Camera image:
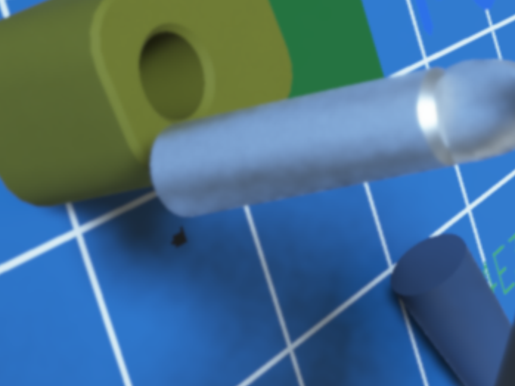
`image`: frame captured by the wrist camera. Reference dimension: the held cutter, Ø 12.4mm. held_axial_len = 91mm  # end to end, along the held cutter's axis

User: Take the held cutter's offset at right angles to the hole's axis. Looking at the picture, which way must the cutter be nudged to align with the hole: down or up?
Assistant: Up
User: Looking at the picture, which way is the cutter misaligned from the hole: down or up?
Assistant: Down
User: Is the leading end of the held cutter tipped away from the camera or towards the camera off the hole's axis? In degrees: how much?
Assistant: towards, 2°
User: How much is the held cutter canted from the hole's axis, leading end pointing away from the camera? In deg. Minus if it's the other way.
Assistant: -2
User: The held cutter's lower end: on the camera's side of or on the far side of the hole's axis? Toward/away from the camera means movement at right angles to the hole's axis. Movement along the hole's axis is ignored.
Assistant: camera's side
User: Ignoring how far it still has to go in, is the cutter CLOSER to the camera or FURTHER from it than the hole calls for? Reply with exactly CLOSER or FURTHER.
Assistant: CLOSER
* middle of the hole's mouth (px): (178, 74)
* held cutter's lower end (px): (176, 171)
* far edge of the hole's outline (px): (208, 69)
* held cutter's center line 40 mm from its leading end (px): (448, 115)
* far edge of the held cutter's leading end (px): (200, 164)
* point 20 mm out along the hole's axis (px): (296, 46)
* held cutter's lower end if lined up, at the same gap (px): (214, 65)
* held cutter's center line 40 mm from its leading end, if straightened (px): (441, 116)
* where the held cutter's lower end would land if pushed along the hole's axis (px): (138, 179)
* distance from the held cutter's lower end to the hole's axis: 1.74 cm
